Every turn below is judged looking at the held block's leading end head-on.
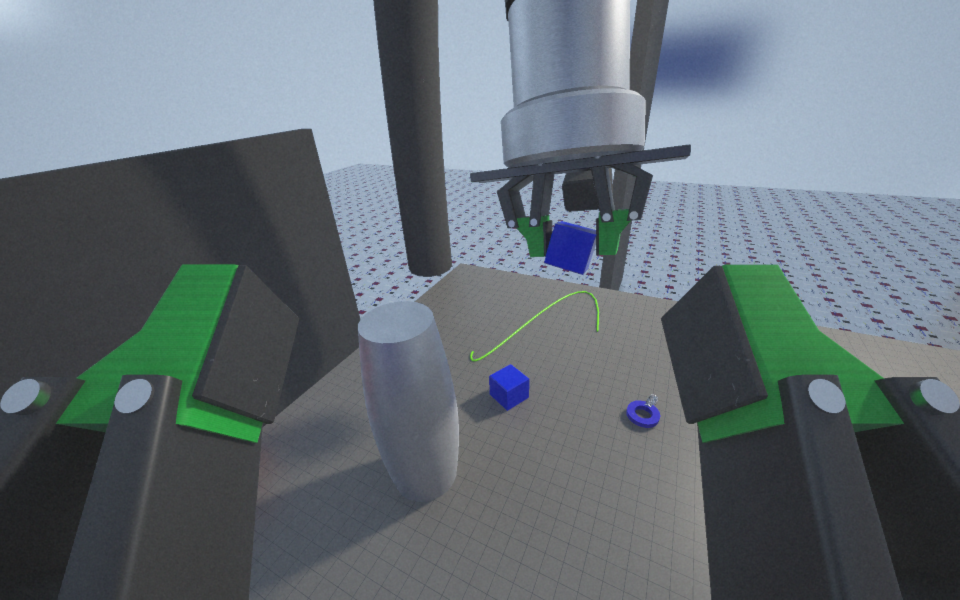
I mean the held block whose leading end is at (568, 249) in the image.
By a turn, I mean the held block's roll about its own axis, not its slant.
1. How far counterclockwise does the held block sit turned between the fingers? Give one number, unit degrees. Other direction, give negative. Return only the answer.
-18
